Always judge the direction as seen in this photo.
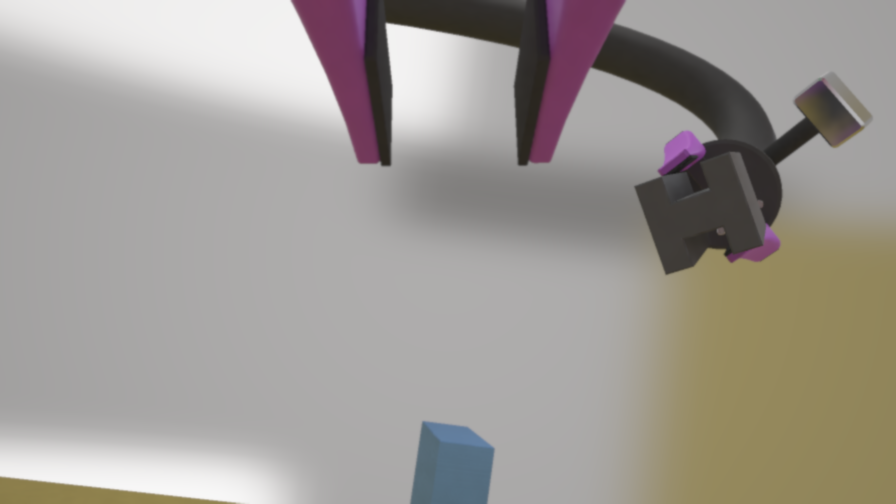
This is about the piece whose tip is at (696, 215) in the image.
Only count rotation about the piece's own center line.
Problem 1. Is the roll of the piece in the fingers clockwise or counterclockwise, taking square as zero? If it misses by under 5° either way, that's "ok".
clockwise
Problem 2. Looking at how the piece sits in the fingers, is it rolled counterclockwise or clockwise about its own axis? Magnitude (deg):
clockwise, 18°
